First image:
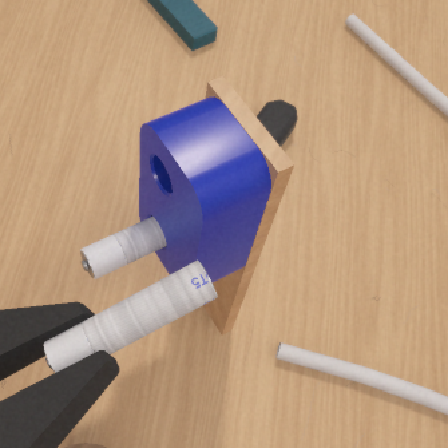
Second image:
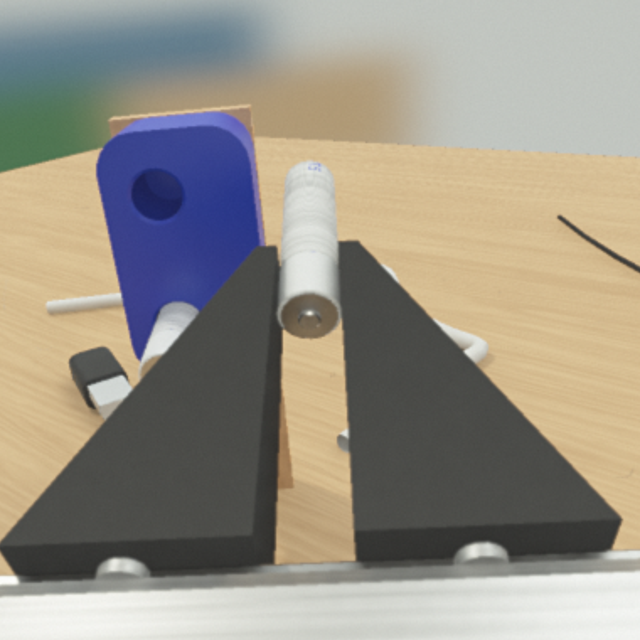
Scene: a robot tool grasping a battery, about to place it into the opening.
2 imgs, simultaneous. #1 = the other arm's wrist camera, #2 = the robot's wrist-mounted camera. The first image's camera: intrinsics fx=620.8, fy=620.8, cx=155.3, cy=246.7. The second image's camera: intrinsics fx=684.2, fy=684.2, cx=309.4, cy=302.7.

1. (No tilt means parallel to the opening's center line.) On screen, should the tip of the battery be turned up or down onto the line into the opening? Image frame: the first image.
down
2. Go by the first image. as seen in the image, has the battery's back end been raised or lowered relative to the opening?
it's been lowered.
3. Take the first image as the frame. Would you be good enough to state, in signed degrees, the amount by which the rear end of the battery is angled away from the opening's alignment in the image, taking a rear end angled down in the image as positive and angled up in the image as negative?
+3.3°
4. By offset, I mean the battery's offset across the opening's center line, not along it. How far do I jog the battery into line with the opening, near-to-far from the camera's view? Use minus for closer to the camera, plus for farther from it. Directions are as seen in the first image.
+15.8 mm
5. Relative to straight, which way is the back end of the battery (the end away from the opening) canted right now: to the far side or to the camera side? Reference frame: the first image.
Far side
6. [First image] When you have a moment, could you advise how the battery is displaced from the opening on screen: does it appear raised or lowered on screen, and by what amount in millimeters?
Lowered, 29.6 mm
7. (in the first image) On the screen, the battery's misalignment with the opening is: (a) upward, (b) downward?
(b) downward
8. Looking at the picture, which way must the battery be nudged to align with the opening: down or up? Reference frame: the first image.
Up
